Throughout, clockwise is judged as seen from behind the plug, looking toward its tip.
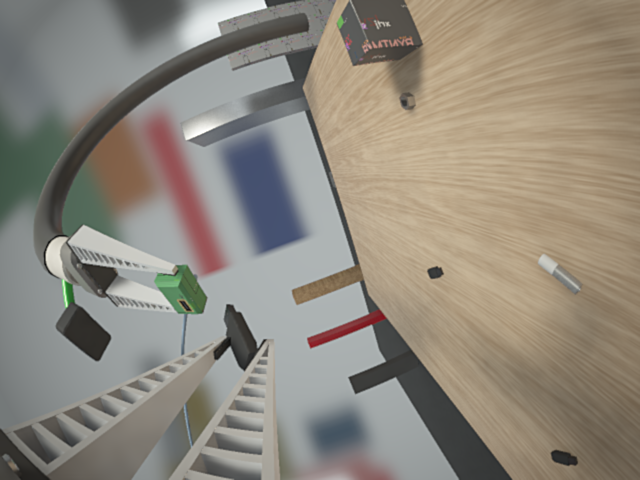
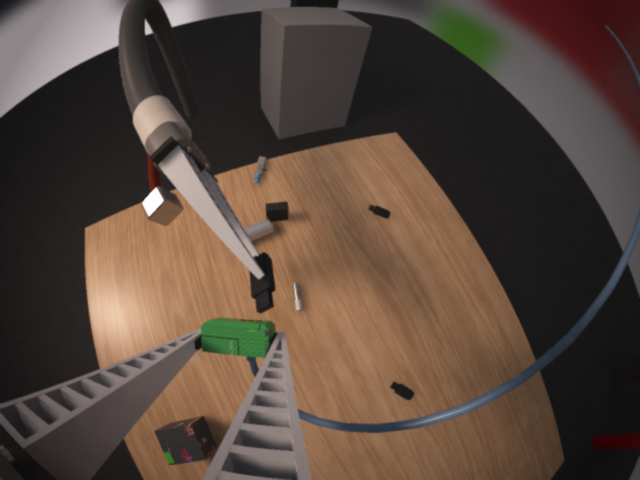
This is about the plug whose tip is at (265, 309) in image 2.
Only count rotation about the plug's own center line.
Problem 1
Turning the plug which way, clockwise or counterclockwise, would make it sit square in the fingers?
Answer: counterclockwise
